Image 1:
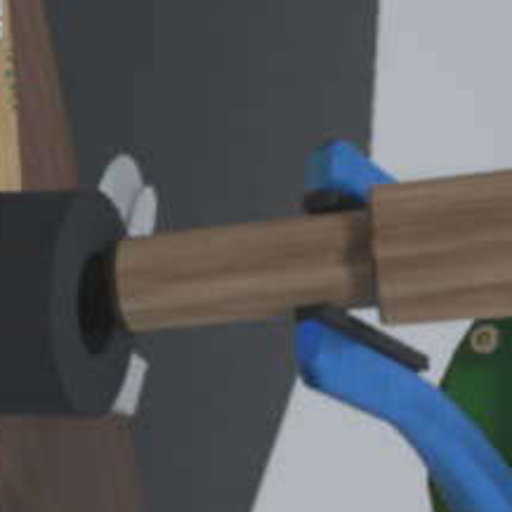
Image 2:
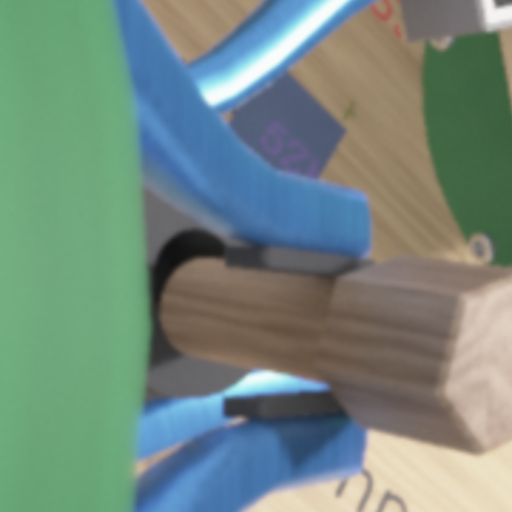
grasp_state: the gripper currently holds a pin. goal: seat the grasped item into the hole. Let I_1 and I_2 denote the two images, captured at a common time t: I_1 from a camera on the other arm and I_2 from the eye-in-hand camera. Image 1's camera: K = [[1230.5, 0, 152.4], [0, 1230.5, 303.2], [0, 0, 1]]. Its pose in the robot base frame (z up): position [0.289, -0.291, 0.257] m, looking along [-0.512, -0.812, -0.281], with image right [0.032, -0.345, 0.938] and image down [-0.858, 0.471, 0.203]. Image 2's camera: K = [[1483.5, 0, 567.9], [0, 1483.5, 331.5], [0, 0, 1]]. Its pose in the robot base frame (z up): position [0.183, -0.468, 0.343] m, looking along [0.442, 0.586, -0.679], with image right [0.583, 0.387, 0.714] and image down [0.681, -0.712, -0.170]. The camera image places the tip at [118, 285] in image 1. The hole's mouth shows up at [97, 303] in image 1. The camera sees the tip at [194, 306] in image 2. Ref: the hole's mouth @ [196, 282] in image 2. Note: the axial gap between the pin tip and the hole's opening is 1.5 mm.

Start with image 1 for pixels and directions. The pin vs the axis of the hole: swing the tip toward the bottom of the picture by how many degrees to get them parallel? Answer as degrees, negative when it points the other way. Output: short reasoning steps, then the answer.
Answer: Tip at [118, 285]
30 mm back along its center line: [410, 254]
If it were straight, that would be at [410, 283]
The difference has a component of 29.3 px toward the top of the picture
At about 10.32 px/mm, that's 29.3 / 10.32 = 2.8 mm
Its rear end leans asin(2.8 / 30) = 5° that way, so its tip points toward the bottom of the picture
Final answer: -5
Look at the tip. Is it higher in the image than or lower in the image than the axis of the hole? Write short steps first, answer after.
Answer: Tip at [118, 285], hole at [97, 303]
Gap along the axis ≈ 1.5 mm
Pushed straight in, it lands at [104, 285]
Its miss has a component of 18.5 px toward the top of the picture
Scale that way ≈ 9.64 px/mm
Offset = 18.5 / 9.64 = 1.9 mm
Final answer: higher
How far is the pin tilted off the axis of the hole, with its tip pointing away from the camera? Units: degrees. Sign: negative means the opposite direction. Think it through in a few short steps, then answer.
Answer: If it were straight, the pin would be seen about 69° from end-on
It's seen about 73° from end-on
Its rear end leans 73 - 69 = 4° further from the camera, so its tip points nearer to the camera
Final answer: -4
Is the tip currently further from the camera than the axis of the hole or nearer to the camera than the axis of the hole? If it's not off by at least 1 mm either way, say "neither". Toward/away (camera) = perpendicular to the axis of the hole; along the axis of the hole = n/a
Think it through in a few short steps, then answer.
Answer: Image 1: tip at [118, 285], hole at [97, 303]
Image 2: tip at [194, 306], hole at [196, 282]
Let g be the gap along the axis, d the offset away from image 1's camera, and s the offset downward in image 1
s ≈ -1.9 mm
In image 1 it looks 2.2 mm out along the axis: 0.93 g + 0.37 d = 2.2
In image 2 it looks -0.2 mm out along the axis: 0.62 g - 0.76 d - 0.21 s = -0.2
Solving: g = 1.5 mm, d = 2.1 mm
Final answer: further
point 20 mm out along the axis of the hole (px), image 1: [287, 303]
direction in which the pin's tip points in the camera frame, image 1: [-0.96, 0.10, 0.26]
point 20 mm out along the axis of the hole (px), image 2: [334, 280]
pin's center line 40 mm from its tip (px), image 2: [488, 360]
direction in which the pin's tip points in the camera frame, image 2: [-0.76, -0.12, 0.64]
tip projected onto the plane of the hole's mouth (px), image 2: [185, 306]
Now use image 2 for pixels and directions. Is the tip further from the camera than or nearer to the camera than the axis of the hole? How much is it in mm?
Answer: nearer, 1.5 mm
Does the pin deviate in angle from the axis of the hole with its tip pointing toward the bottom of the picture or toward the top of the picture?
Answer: up
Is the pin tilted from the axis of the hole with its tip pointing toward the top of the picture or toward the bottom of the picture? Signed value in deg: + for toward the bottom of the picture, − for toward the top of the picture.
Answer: -6
